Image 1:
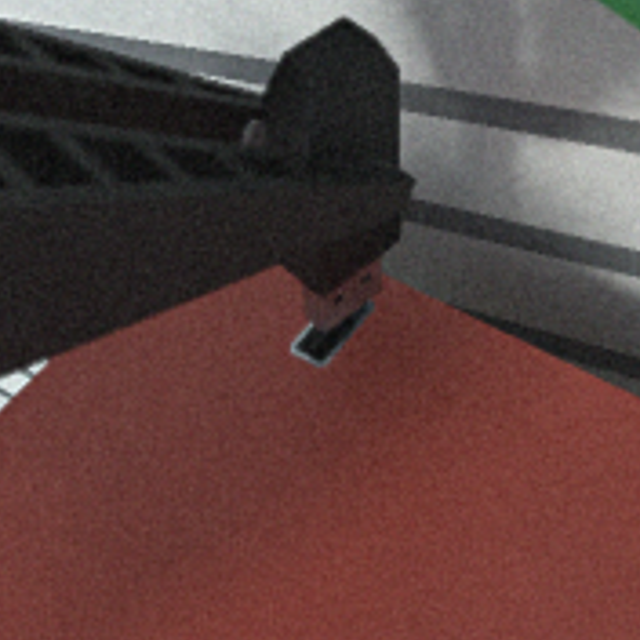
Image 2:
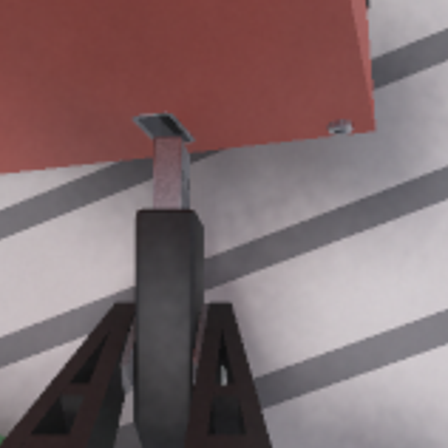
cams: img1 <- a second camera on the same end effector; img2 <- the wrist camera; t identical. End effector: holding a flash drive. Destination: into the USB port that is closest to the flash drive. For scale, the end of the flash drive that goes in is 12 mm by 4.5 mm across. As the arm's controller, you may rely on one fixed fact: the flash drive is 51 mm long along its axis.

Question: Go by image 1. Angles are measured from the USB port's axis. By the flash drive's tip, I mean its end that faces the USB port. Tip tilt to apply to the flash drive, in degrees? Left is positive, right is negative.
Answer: -5°

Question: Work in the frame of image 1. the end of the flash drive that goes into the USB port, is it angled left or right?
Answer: left

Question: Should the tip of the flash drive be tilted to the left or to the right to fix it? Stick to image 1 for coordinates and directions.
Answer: The tip should be tilted to the right.

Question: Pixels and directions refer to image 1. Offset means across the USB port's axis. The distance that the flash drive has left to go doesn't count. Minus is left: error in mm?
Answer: 2.2 mm

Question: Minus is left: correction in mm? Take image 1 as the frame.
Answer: -2.2 mm

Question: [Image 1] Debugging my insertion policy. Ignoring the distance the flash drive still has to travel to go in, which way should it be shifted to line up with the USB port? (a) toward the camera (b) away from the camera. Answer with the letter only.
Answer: a

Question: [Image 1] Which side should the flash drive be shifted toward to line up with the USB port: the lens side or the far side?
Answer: the lens side

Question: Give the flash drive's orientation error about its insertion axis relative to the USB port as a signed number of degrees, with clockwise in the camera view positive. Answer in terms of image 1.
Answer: 10°

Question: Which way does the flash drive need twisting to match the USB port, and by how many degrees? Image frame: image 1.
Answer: Counterclockwise, 10°

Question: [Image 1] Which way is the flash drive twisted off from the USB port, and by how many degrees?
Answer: Clockwise, 10°
